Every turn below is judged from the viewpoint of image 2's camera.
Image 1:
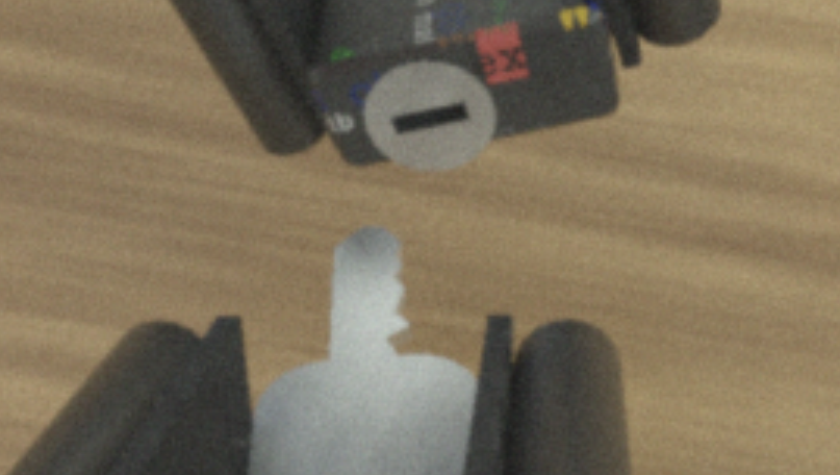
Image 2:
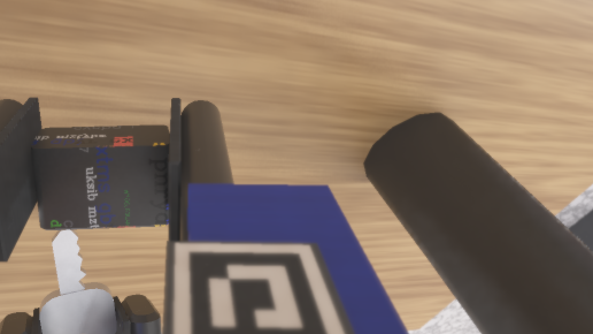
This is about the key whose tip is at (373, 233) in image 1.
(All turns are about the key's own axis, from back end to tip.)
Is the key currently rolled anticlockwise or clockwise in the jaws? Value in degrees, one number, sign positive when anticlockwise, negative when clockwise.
0
